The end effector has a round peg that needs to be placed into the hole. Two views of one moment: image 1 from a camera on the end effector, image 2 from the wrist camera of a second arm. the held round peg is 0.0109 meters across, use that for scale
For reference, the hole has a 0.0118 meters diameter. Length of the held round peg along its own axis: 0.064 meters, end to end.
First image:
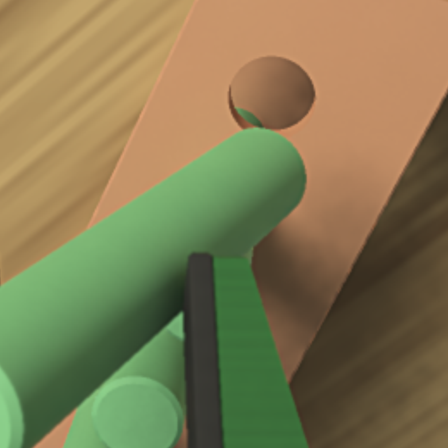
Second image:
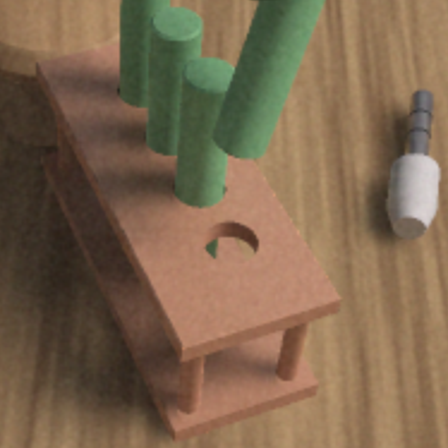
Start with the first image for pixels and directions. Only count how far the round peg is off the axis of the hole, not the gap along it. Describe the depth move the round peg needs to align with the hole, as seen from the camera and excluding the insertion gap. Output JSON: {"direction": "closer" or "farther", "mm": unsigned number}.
{"direction": "closer", "mm": 1.5}
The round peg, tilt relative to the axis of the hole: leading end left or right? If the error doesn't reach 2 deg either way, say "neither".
Right
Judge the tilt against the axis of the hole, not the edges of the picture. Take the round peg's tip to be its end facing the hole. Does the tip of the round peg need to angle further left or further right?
Further left
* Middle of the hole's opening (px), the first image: [271, 98]
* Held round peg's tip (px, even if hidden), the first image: [262, 173]
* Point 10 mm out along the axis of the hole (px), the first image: [269, 118]
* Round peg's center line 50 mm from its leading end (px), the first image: [49, 337]
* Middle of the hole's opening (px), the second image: [231, 242]
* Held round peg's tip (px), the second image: [238, 144]
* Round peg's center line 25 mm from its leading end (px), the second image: [280, 30]
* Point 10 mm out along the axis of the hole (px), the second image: [235, 210]
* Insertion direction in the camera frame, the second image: [-0.03, 0.60, 0.80]
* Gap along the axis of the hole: 27.4 mm
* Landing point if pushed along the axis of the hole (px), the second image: [226, 238]
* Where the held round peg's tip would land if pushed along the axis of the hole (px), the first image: [270, 108]
